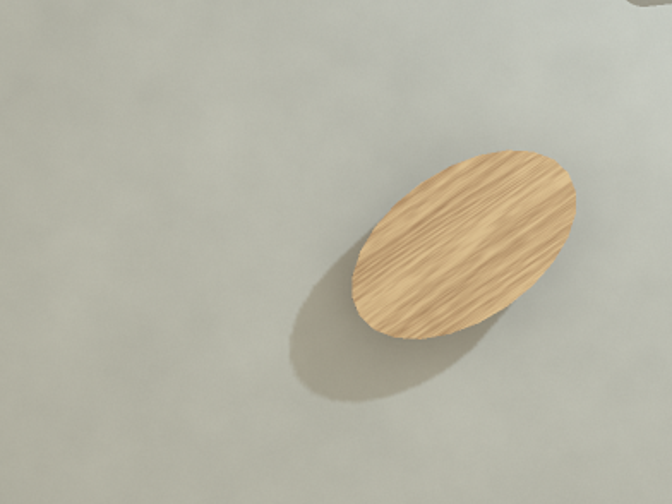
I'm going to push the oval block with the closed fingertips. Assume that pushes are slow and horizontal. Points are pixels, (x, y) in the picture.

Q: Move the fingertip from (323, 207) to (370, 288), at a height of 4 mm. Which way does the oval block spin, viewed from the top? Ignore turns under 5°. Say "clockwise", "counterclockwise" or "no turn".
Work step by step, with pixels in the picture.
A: In the picture, it goes mostly down.
The center of mass is at (461, 245).
The push's line passes left of the center of mass.
Pushing down, left of the center of mass, turns it counterclockwise.
Answer: counterclockwise
